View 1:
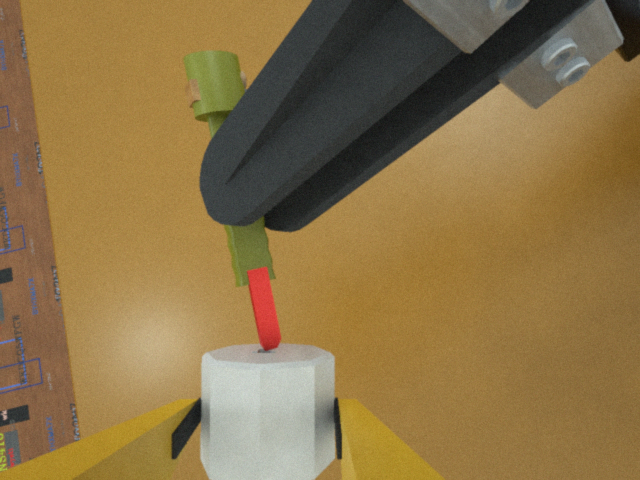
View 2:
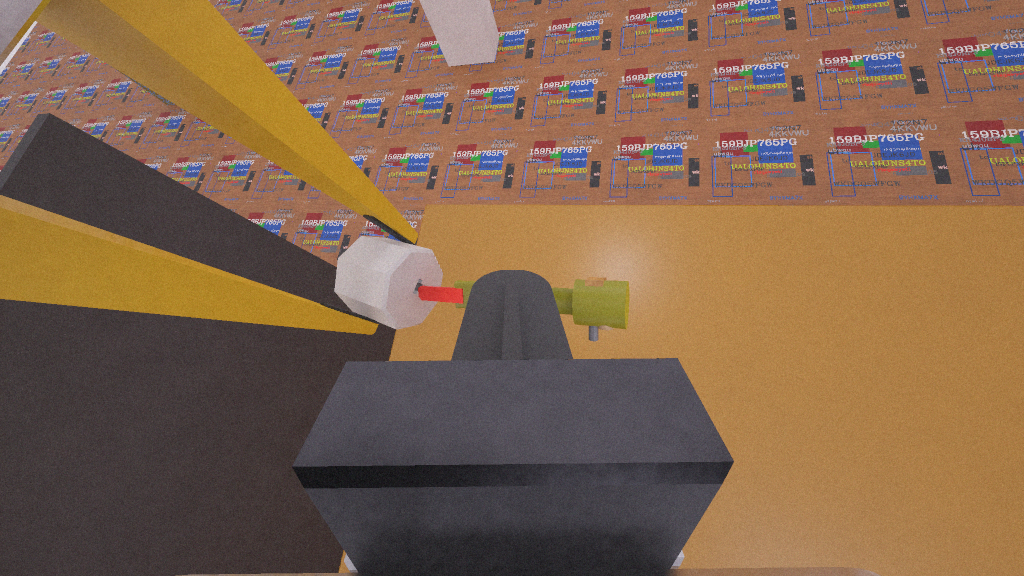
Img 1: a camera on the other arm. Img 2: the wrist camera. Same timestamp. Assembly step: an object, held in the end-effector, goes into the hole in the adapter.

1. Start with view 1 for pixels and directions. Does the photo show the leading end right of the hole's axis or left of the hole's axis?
right
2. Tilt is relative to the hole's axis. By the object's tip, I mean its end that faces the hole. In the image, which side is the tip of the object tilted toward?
Right
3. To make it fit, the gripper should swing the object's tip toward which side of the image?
Left
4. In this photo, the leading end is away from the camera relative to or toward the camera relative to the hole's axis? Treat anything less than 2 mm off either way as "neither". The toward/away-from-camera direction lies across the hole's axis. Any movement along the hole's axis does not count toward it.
neither
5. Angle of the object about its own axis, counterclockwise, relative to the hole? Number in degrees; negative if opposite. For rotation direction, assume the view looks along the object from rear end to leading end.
29.0
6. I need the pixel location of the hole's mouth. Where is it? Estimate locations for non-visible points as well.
(264, 351)
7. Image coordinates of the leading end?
(269, 348)
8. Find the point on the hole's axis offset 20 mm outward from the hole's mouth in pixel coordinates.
(264, 259)
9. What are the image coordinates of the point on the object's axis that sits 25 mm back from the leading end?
(246, 236)
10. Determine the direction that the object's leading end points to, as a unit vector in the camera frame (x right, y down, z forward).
[0.20, 0.98, -0.02]
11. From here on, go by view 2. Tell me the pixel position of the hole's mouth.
(420, 288)
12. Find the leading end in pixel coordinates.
(421, 291)
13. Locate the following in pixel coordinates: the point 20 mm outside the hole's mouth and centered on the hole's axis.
(470, 304)
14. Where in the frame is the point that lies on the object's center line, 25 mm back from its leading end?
(487, 296)
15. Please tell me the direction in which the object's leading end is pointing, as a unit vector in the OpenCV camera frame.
[-0.91, -0.05, 0.42]
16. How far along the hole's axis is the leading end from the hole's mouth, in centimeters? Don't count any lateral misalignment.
0.04 cm
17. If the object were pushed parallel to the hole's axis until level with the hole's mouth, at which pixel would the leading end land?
(420, 291)
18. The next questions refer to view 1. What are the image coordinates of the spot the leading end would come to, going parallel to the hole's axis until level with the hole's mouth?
(269, 350)
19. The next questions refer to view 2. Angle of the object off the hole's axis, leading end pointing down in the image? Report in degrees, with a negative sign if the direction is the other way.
11.6
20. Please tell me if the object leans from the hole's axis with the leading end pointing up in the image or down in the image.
down
